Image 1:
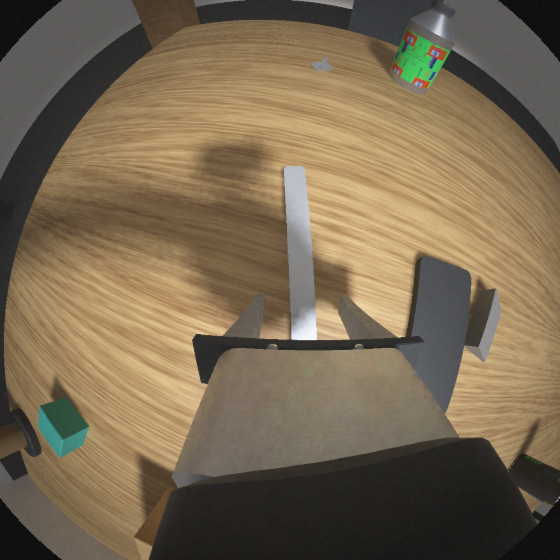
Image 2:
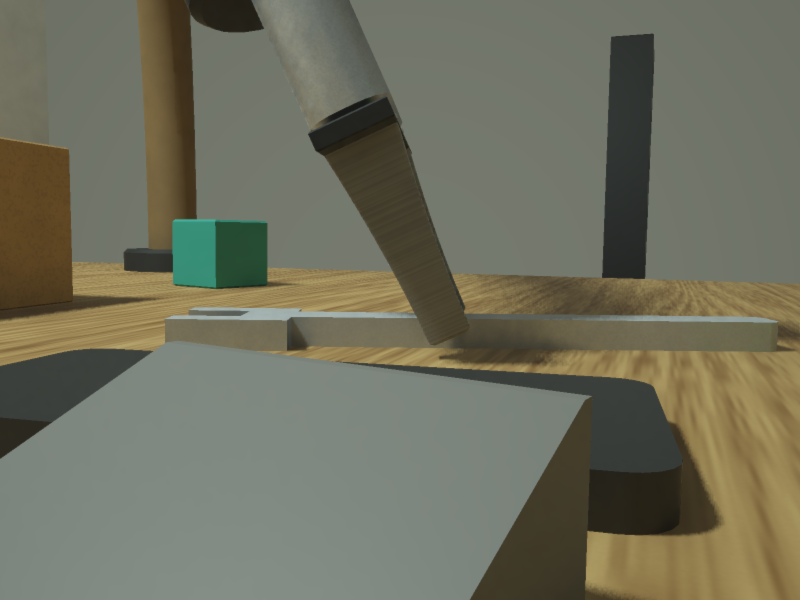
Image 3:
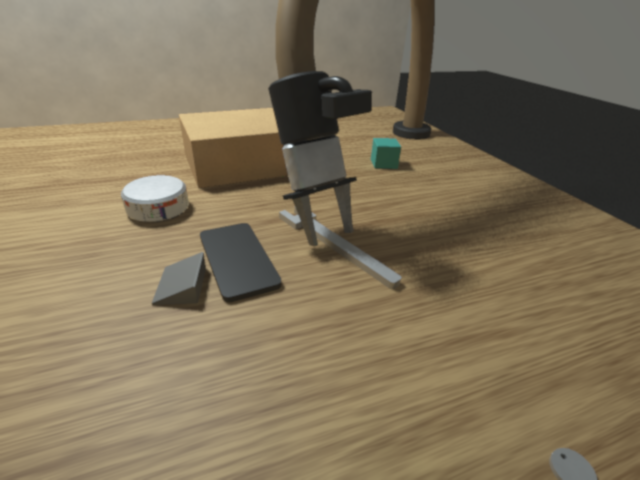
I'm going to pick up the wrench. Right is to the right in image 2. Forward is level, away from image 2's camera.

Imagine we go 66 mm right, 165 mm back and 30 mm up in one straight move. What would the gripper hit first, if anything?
The wrench
